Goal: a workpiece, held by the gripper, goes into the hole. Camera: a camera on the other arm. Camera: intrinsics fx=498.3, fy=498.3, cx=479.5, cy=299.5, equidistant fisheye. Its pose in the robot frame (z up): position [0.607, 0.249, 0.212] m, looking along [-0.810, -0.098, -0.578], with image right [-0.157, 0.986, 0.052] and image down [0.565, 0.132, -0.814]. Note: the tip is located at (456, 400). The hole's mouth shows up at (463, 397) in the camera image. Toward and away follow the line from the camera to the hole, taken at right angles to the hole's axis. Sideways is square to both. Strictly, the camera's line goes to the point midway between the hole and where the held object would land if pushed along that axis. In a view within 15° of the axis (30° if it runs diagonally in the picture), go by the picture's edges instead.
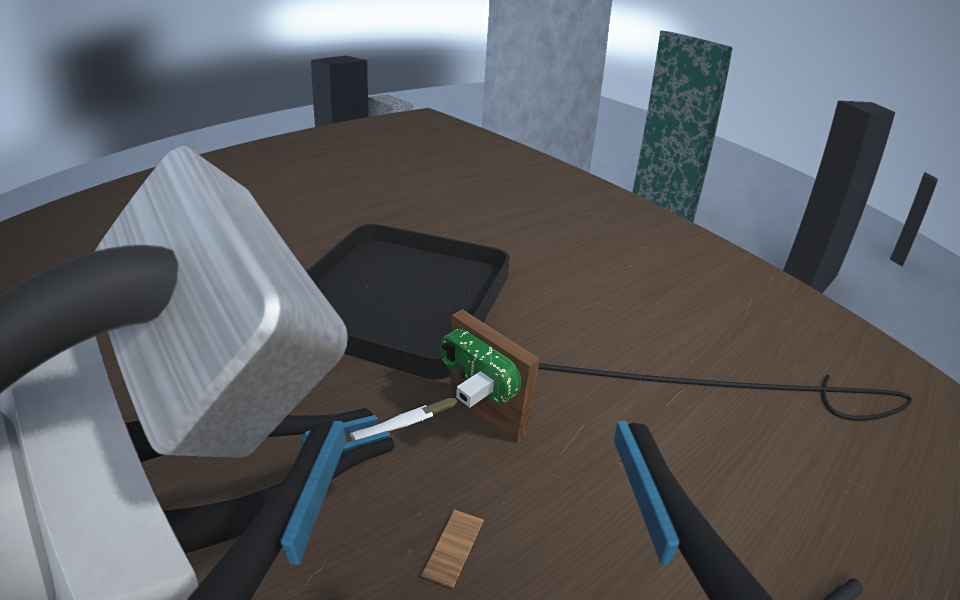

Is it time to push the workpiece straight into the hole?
Not yet. Swing the workpiece's rear end 11° down in the image, pivoting on its tip. Roll it 5° counterclockwise, as seen from its rear end. Move the workpiece 1 mm down in the image and 1 mm farther from the camera. Then guide it straight in.
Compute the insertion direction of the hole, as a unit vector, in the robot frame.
[-0.82, 0.58, 0.00]
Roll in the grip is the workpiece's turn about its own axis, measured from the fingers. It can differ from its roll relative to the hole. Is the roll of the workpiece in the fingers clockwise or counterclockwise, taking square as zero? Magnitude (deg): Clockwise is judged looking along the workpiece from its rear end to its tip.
Hard to tell from this view: somewhere between 4° clockwise and 43° counterclockwise. I'd look again from closer, or from another side.
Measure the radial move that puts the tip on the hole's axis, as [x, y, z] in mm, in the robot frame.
[-0.1, -0.1, -1.4]
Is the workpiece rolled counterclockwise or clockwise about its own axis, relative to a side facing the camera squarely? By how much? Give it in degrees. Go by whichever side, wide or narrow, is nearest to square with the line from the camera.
Can't tell exactly from this view: somewhere between 10° counterclockwise and 57° counterclockwise. A closer look or another angle would help.
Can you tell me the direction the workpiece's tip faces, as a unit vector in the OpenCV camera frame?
[0.80, -0.22, 0.56]
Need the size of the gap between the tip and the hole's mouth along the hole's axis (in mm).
5
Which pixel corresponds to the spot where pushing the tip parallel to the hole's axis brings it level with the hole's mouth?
(463, 395)
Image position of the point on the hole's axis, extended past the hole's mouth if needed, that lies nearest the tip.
(455, 402)
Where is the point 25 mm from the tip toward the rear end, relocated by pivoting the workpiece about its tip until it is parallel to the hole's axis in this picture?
(414, 428)
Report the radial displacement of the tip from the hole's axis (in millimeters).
1
